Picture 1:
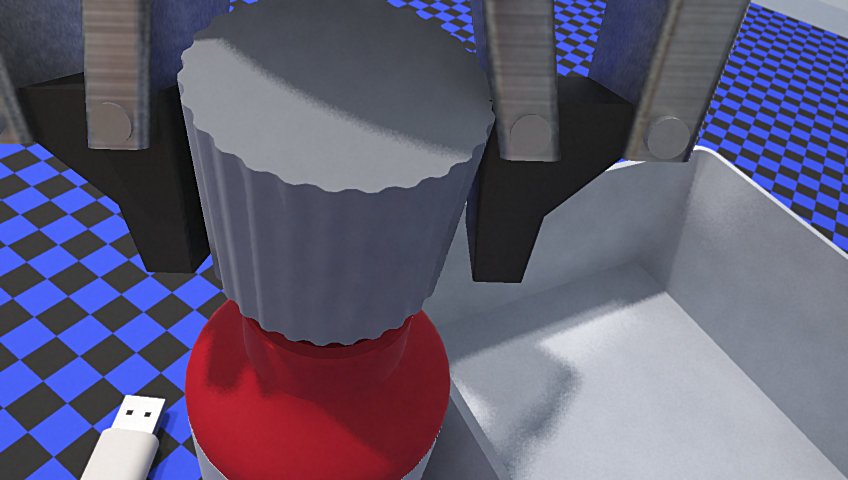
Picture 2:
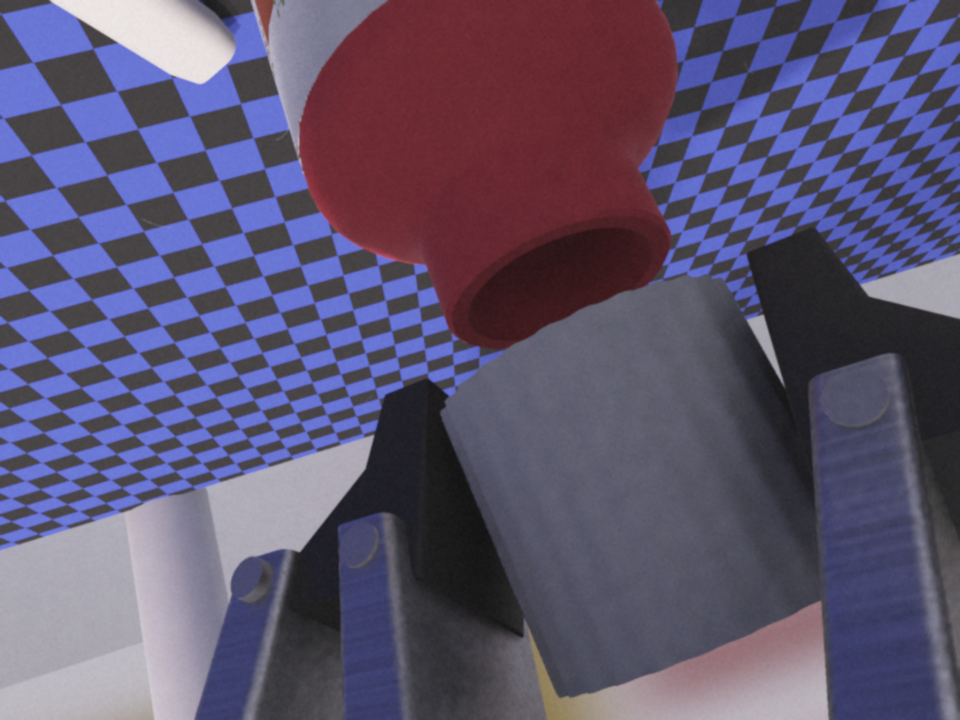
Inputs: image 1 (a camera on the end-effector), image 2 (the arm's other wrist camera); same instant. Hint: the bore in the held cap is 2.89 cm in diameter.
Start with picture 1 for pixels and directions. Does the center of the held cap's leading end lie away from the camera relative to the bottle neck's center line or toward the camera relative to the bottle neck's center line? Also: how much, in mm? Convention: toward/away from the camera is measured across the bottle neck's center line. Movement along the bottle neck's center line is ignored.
away, 1.0 mm

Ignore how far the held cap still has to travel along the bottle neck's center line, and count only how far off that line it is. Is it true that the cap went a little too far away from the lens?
Yes

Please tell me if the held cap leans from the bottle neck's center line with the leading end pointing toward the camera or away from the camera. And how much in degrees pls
away, 7°
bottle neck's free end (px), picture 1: (330, 288)
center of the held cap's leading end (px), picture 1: (331, 243)
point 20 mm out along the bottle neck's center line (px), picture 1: (338, 195)
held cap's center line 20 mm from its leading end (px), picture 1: (339, 147)
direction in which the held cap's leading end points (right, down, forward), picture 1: [-0.17, 0.60, 0.78]
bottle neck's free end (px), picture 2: (561, 289)
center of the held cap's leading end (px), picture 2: (583, 358)
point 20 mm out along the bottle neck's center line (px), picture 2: (628, 443)
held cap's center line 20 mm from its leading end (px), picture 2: (664, 526)
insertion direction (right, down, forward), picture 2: [-0.32, -0.86, 0.40]
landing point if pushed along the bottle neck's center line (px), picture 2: (553, 289)
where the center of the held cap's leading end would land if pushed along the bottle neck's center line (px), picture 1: (328, 283)

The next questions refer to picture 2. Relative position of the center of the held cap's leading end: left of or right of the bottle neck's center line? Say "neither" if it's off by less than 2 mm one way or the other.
neither

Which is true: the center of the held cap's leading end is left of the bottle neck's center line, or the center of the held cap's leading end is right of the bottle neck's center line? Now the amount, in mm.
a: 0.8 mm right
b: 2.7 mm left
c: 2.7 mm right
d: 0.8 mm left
d
